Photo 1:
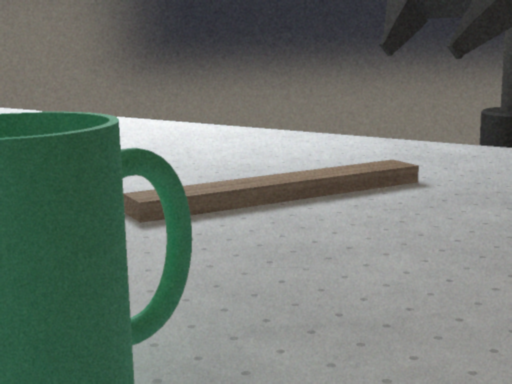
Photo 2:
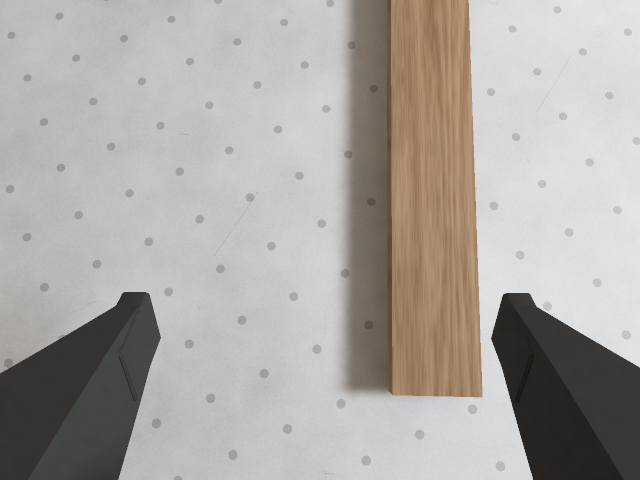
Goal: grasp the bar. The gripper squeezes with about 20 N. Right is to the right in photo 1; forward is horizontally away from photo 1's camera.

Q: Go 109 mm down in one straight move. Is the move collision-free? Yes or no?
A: No
